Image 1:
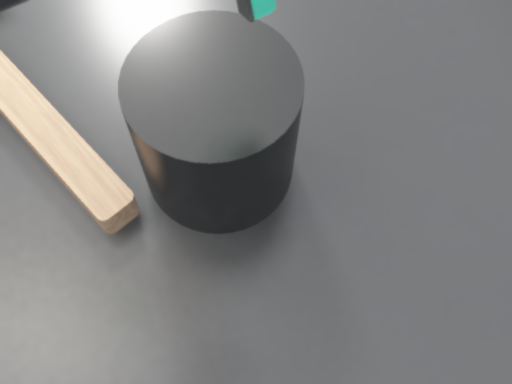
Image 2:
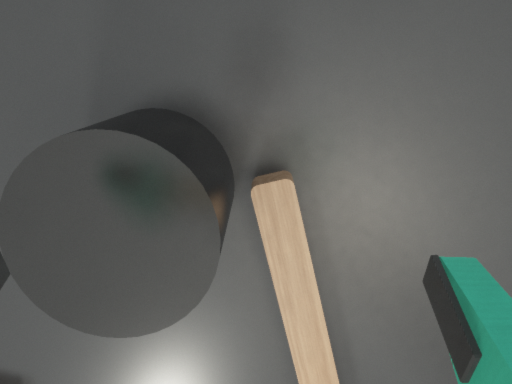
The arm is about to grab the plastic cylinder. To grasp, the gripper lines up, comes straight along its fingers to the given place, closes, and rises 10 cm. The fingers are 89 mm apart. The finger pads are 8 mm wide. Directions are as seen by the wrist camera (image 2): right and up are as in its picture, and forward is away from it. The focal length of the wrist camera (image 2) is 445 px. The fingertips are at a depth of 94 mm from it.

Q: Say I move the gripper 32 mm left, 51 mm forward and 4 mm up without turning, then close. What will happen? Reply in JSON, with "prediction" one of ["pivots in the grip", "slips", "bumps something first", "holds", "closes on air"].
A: {"prediction": "holds"}

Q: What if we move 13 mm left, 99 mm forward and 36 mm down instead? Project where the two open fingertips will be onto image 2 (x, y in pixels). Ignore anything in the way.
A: (103, 309) and (308, 313)

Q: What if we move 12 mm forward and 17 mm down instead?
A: (33, 323) and (406, 331)

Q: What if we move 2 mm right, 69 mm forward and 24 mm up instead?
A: (117, 165) and (359, 168)

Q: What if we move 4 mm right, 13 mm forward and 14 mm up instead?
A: (50, 195) and (421, 200)
